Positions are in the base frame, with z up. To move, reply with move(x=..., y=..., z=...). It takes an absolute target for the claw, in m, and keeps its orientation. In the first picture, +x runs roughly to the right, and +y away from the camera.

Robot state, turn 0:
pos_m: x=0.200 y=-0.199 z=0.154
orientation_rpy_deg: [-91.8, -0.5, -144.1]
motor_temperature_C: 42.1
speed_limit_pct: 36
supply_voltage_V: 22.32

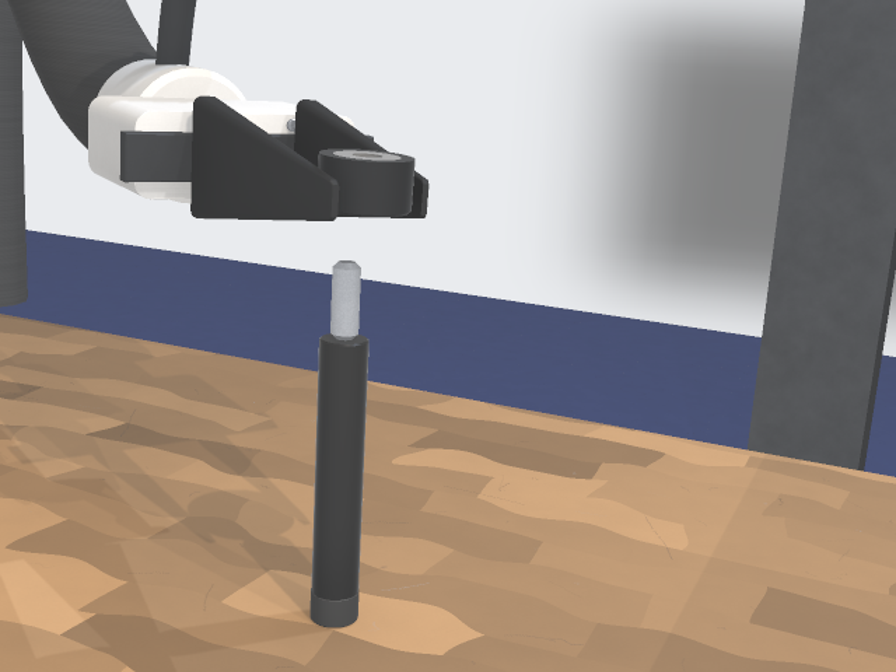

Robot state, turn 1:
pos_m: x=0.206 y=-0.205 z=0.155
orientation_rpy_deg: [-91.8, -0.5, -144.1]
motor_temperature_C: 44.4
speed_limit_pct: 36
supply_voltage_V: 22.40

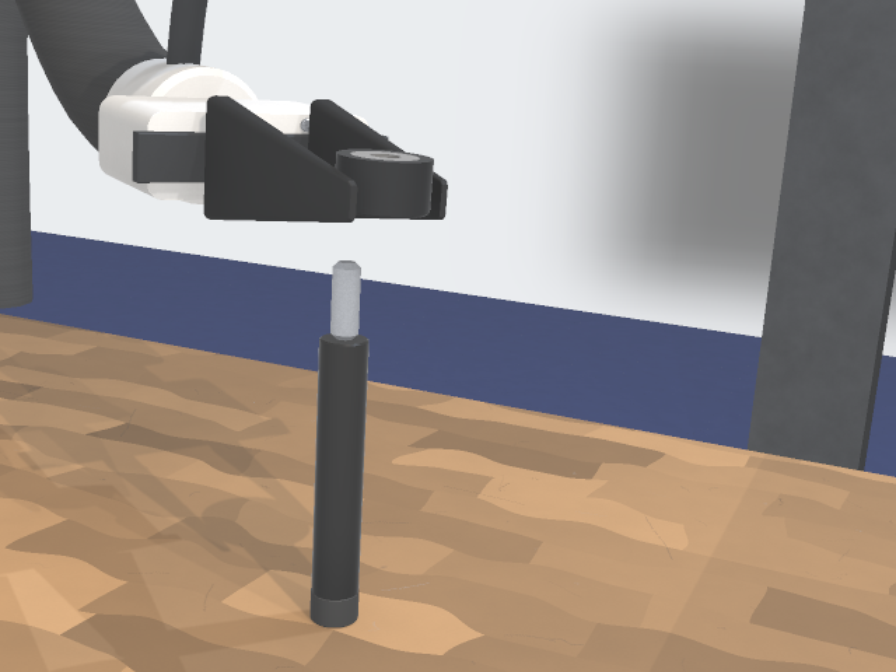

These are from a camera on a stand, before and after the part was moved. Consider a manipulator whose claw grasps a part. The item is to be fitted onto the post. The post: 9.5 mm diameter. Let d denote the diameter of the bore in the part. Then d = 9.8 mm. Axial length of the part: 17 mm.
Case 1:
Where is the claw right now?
x=0.206 y=-0.205 z=0.155
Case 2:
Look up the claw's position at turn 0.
x=0.200 y=-0.199 z=0.154
